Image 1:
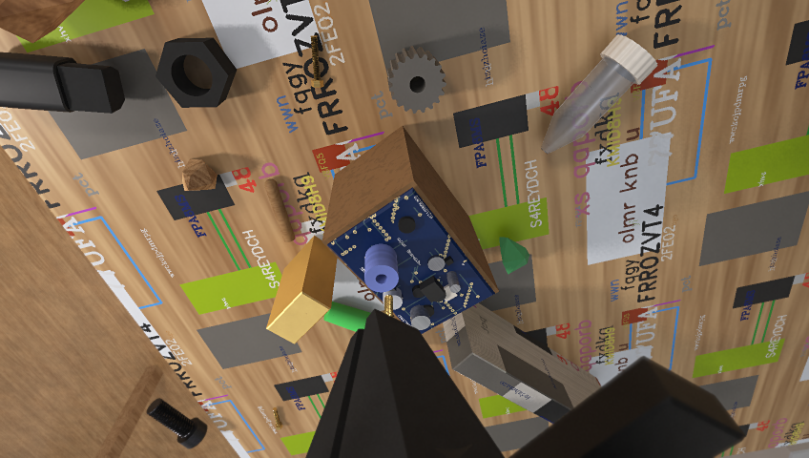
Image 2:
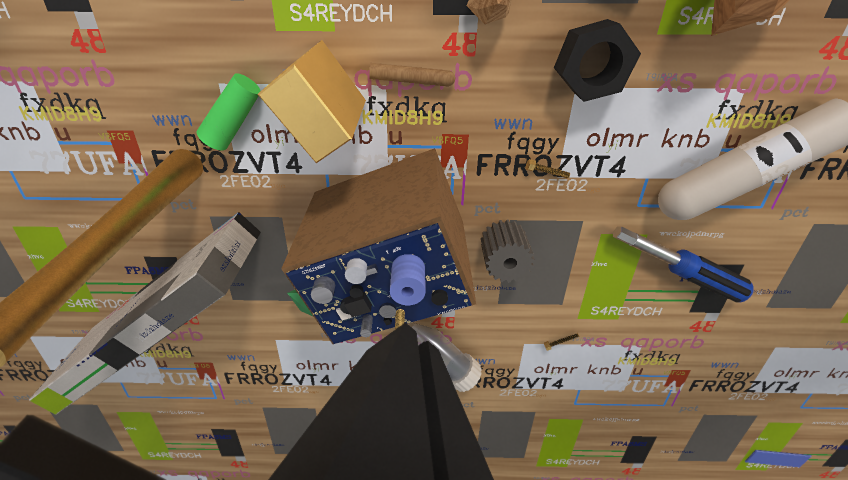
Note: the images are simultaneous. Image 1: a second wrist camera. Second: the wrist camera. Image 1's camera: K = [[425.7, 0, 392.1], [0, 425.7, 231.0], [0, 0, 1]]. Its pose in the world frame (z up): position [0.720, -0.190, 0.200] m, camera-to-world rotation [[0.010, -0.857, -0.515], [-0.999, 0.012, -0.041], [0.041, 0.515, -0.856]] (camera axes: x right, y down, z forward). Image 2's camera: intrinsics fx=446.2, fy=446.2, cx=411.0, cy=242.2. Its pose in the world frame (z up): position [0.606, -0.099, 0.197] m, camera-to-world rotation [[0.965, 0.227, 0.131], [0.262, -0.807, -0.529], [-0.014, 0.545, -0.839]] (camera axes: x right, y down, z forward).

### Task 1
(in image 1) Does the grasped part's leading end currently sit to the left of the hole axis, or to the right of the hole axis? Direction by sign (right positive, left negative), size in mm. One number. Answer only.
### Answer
2.2
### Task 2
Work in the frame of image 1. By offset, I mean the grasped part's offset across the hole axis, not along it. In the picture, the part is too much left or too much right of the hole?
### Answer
Too much right
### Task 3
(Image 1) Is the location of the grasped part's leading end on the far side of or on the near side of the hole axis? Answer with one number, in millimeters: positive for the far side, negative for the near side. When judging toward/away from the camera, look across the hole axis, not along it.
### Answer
1.7
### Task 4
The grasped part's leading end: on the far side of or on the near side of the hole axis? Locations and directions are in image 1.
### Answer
Far side
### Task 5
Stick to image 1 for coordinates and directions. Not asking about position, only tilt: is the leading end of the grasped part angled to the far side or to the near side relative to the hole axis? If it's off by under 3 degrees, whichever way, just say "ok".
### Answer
ok
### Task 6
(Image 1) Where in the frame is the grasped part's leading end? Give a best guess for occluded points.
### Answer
(388, 297)
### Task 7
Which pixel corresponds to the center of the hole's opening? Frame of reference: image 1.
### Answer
(381, 278)
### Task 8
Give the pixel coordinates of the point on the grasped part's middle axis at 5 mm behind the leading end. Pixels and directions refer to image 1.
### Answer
(388, 307)
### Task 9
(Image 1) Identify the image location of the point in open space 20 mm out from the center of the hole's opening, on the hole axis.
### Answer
(382, 318)
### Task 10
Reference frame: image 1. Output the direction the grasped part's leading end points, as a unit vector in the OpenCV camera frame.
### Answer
[0.00, -0.51, 0.86]
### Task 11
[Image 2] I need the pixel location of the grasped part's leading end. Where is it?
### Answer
(400, 312)
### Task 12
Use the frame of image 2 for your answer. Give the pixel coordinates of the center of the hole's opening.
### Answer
(407, 291)
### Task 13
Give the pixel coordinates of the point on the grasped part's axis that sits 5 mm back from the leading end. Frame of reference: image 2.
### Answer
(399, 322)
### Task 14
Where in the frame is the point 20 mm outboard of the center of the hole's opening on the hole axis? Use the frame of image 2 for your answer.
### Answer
(406, 334)
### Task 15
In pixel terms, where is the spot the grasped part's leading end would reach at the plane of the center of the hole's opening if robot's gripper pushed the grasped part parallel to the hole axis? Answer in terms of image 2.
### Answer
(401, 295)
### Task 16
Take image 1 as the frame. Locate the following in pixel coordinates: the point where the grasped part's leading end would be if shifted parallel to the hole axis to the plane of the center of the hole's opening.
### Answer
(388, 282)
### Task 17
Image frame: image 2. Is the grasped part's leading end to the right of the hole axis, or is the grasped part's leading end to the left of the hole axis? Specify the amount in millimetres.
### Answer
2.1 mm left
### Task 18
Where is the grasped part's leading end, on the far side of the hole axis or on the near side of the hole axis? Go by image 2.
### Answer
Far side
